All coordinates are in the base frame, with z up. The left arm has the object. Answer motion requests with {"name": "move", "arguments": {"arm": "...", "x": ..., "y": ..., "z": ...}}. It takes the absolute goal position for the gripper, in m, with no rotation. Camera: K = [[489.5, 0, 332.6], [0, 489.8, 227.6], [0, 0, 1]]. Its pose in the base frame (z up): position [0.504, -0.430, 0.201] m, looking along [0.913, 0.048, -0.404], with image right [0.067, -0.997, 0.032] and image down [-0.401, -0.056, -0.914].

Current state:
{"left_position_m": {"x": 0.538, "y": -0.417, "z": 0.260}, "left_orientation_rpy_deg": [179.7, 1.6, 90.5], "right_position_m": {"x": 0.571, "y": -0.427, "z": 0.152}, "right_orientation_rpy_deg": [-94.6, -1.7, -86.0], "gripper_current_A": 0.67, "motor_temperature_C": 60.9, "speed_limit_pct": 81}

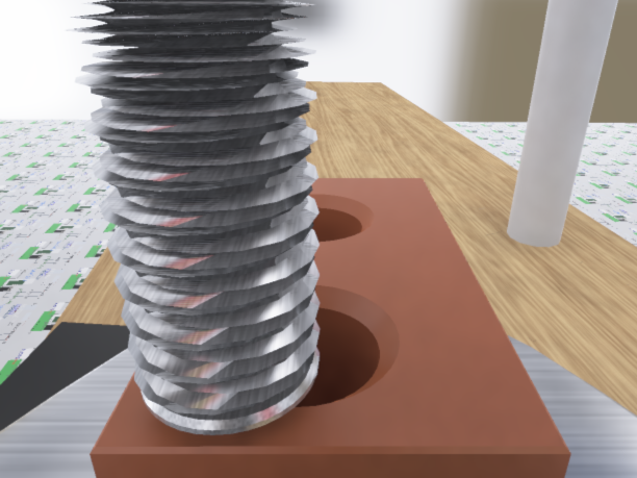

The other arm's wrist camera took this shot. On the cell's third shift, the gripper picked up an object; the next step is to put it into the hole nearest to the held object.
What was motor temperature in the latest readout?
60.9 C
